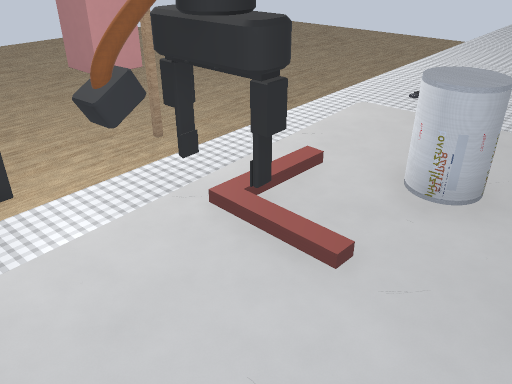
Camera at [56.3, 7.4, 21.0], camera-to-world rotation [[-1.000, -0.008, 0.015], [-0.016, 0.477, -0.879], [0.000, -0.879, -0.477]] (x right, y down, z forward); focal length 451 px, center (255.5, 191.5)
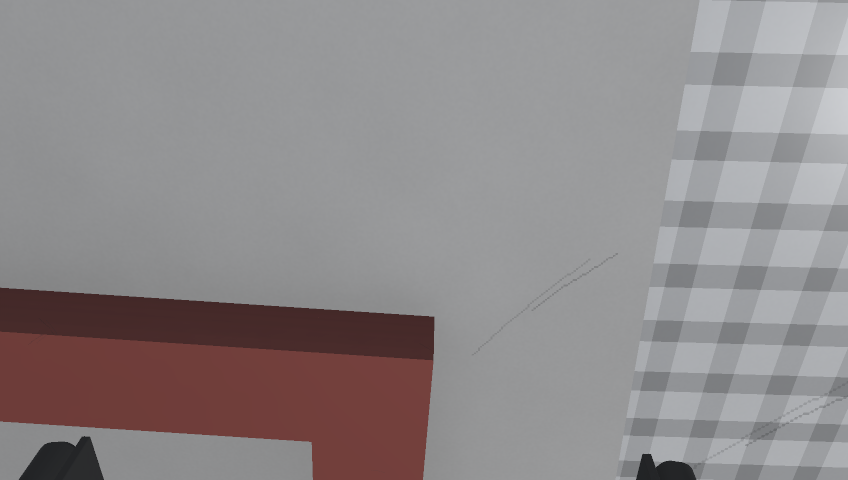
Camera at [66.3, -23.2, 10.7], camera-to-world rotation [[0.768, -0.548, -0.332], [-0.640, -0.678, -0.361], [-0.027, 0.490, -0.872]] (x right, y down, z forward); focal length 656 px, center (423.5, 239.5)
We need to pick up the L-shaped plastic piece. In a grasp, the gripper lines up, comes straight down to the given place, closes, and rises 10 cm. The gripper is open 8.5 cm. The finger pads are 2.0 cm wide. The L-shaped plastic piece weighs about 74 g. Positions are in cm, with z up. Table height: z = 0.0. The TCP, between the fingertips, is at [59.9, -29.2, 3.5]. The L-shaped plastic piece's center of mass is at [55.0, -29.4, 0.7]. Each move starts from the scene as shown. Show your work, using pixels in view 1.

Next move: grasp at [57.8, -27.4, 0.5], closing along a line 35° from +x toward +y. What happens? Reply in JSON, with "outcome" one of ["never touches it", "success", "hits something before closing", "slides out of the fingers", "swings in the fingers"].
Open fingertips: [203, 221] and [283, 194]
Their height above the table: 0.5 cm
Way in: clear.
The fingers overlap it by 0.8 cm from their tips.
Width at the pads: 2.6 cm
Once gripped, the pads press on it head-on.
Weight: about 74 g
Center of mass: [276, 194], 3.4 cm horizontally from the middle of where it's gripped
The pads can hold that.
Answer: {"outcome": "success"}

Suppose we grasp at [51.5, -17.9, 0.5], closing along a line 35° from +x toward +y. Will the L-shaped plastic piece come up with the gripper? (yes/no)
Open fingertips: [281, 298] and [371, 255]
Their height above the table: 0.5 cm
Way in: clear.
The fingers overlap it by 0.8 cm from their tips.
They only catch its edge, so the first finger pushes it aside.
Answer: no

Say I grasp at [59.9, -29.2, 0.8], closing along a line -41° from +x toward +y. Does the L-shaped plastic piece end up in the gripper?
Open fingertips: [193, 180] and [258, 210]
Their height above the table: 0.8 cm
Way in: a finger hits the L-shaped plastic piece at [265, 201].
Answer: No

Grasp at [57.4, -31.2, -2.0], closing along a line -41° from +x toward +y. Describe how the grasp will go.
Open fingertips: [221, 195] and [284, 224]
Their height above the table: -2.0 cm
Way in: a finger hits the table at [212, 181].
Answer: A finger hits the table on the way in.
